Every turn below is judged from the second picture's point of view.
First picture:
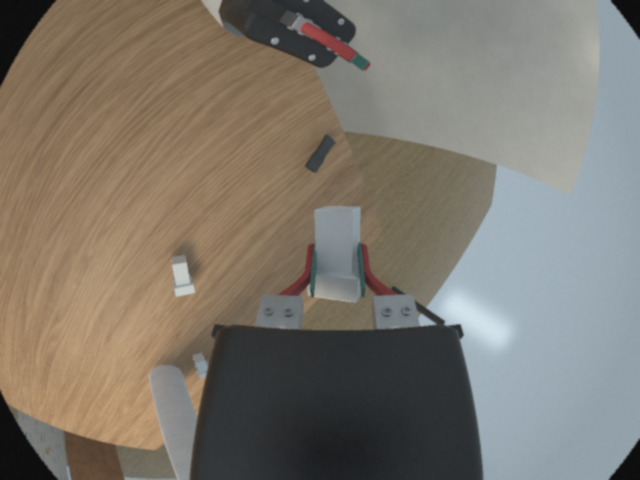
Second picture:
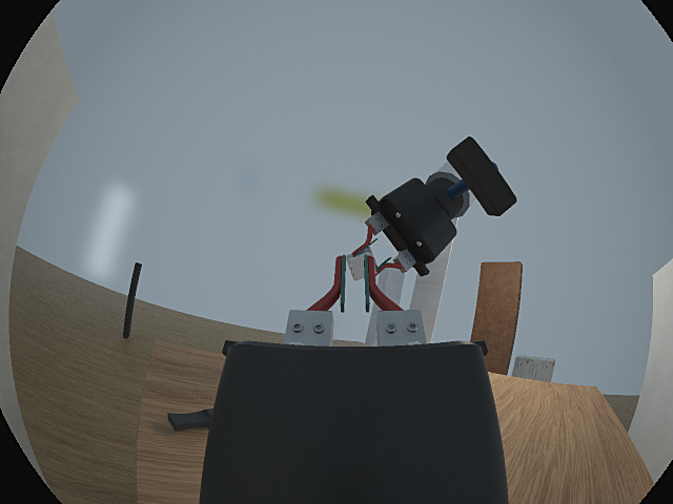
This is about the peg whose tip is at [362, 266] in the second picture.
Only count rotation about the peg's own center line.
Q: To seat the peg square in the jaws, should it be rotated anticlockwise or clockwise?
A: anticlockwise

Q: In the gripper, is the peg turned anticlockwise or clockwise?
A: clockwise
